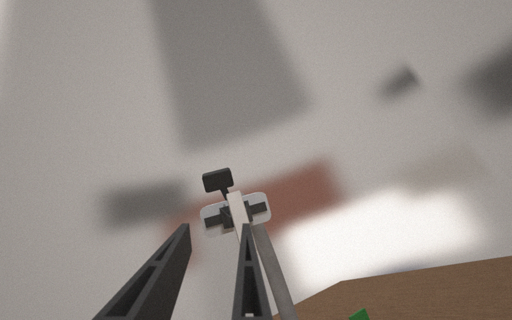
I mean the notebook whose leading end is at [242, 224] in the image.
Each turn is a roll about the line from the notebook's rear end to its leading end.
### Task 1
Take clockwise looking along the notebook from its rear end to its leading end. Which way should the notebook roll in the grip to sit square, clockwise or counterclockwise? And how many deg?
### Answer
1.3° counterclockwise

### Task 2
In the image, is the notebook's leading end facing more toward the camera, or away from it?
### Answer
Toward
